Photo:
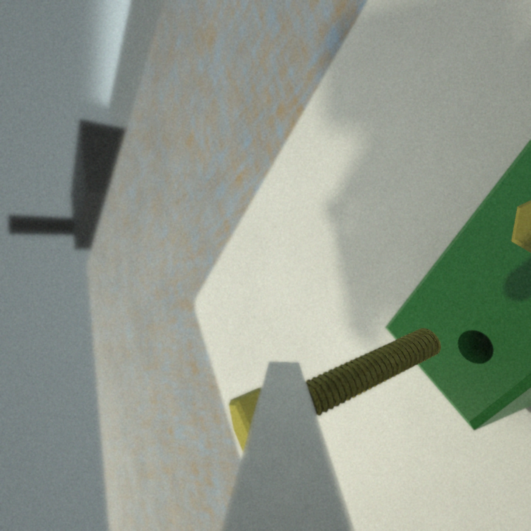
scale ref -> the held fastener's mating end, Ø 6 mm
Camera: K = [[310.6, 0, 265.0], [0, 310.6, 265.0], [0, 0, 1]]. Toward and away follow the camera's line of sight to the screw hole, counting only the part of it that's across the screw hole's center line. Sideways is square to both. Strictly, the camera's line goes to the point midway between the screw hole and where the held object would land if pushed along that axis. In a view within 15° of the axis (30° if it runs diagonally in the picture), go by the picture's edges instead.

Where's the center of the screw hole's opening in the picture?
(474, 346)
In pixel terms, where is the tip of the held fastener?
(428, 341)
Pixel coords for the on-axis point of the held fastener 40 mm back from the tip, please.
(256, 425)
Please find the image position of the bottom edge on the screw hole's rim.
(481, 363)
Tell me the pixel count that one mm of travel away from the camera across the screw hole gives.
4.8
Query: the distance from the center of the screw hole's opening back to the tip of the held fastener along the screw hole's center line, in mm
11.6 mm
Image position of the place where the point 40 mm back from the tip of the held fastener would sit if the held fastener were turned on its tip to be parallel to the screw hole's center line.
(261, 364)
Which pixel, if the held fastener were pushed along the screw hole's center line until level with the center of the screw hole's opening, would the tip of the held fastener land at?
(459, 337)
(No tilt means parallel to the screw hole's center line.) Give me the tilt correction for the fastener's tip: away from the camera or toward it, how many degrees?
Away from the camera, 10°
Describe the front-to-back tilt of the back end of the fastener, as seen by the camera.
Leaning away from the camera
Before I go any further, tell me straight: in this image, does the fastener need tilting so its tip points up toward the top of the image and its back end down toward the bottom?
No
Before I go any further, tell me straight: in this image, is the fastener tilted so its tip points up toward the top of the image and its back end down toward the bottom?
Yes
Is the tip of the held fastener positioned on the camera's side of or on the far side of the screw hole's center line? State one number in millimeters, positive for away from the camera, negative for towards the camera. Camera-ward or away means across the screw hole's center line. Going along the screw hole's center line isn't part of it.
2.6
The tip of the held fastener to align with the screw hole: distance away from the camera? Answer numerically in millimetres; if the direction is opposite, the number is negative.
-2.6
